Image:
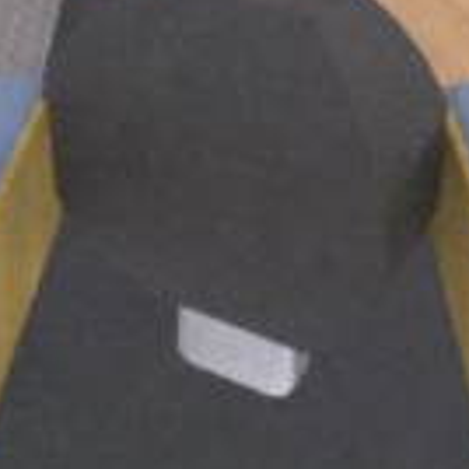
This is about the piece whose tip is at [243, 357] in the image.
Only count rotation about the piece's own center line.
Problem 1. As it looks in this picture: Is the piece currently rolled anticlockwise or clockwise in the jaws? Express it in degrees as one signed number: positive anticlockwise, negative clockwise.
-27.1
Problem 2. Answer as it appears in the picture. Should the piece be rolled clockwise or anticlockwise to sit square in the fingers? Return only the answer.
Anticlockwise
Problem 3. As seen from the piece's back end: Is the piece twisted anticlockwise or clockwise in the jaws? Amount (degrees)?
Clockwise, 27.1 degrees
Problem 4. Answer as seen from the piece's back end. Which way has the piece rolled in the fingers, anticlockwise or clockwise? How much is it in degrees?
Clockwise, 27.1 degrees
